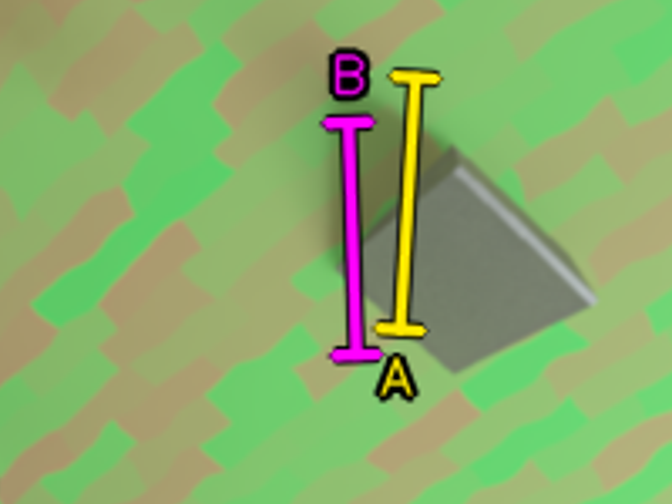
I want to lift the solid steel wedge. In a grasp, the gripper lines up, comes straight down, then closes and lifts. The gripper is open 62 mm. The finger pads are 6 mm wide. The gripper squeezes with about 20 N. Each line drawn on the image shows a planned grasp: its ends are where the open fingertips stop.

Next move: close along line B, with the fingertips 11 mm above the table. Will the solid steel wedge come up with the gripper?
No.
